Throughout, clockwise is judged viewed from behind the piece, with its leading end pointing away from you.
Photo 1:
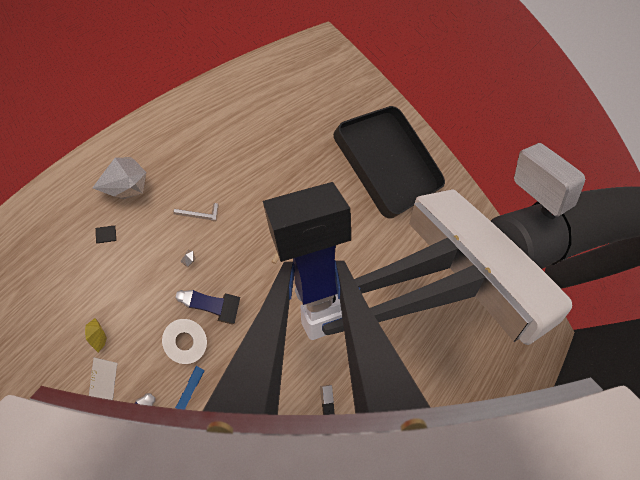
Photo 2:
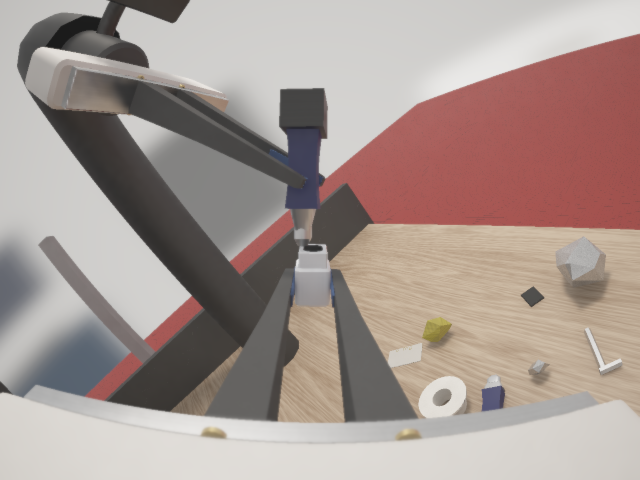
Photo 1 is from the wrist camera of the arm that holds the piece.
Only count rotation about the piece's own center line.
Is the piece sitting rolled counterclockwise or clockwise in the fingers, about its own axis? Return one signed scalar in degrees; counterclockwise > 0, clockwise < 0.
18
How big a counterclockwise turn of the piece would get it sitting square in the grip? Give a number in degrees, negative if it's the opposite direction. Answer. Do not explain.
-18
